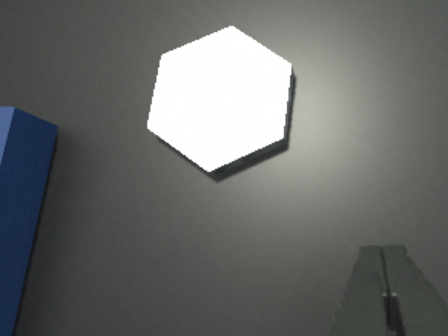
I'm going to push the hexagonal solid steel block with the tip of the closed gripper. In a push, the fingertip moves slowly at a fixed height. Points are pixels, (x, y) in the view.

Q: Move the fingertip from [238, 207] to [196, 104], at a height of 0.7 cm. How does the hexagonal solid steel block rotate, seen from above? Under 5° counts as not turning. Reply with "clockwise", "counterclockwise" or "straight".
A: clockwise
